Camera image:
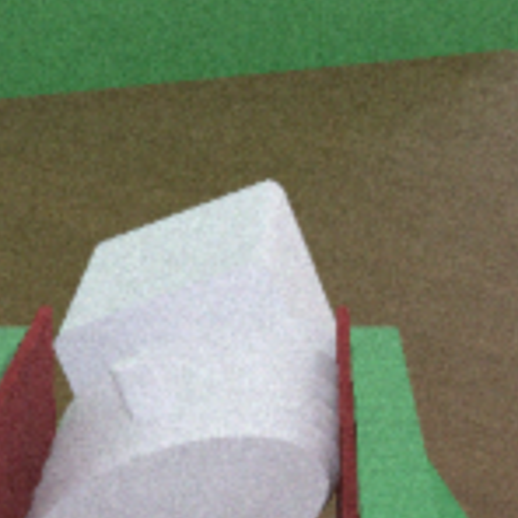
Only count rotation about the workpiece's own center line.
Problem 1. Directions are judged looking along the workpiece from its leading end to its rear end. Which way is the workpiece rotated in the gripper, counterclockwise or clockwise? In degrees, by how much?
21° clockwise
